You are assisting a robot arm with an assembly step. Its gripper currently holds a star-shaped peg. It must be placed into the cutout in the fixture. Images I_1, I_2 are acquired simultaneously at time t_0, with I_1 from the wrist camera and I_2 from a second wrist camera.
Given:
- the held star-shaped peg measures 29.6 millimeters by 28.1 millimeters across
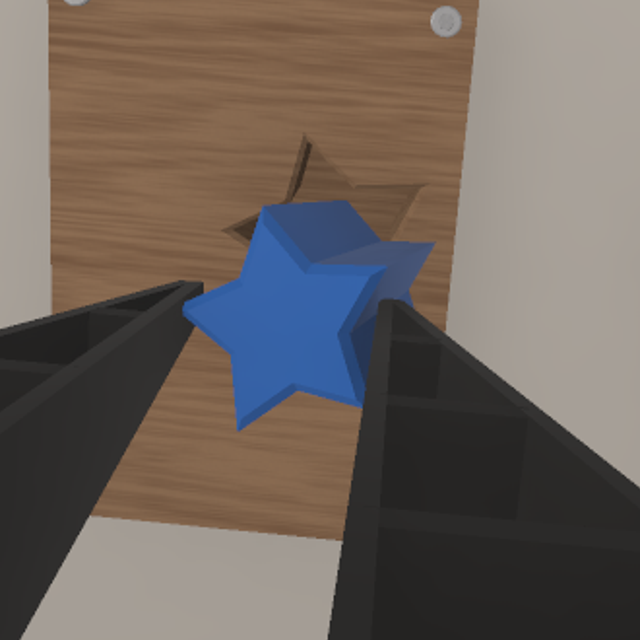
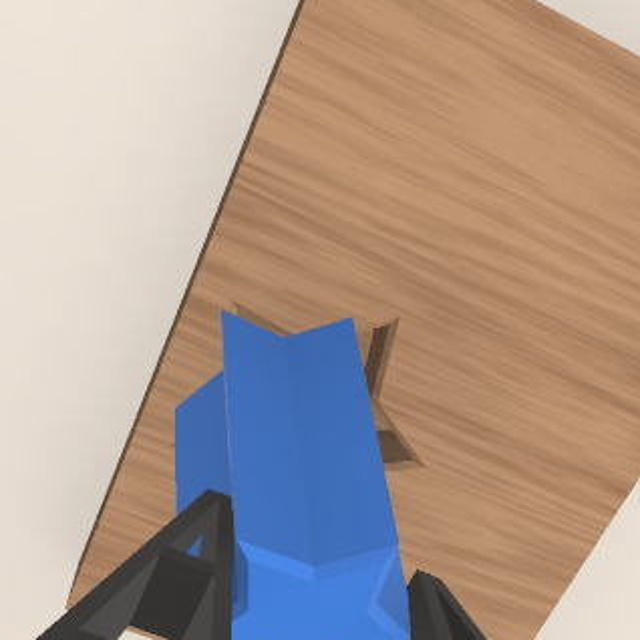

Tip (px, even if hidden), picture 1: x=364, y=282
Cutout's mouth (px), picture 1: x=332, y=240
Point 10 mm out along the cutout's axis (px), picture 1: x=326, y=257
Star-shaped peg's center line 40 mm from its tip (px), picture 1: x=299, y=316
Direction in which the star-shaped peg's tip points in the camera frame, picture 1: [0.19, 0.03, 0.98]
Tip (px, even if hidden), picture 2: x=277, y=381
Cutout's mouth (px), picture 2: x=303, y=417
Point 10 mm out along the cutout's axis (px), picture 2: x=305, y=443
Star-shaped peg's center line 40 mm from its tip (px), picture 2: x=300, y=580
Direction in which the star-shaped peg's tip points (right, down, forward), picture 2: [-0.10, -0.73, 0.67]
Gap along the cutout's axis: 5.7 mm
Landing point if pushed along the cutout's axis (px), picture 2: x=277, y=368
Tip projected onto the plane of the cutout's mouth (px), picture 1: x=366, y=271
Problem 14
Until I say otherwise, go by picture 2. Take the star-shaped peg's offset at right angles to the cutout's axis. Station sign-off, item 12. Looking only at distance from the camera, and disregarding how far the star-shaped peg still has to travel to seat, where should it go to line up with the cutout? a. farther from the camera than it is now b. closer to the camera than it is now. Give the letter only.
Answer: a
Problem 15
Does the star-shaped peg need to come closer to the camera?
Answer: No.
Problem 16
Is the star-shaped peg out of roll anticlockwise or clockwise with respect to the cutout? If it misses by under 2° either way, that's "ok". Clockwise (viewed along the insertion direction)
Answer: ok
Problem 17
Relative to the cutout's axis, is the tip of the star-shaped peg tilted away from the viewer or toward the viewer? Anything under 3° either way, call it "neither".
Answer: Toward
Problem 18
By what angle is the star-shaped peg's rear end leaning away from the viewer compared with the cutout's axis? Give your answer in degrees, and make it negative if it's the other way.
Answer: +16
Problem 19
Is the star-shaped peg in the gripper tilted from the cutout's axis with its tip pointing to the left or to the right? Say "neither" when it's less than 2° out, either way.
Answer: Left
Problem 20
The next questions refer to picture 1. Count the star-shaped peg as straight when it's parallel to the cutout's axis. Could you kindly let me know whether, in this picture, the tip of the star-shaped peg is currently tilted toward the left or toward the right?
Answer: The tip is tilted toward the right.
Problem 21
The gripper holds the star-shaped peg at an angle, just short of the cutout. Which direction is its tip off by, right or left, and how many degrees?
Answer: Right, 12 degrees
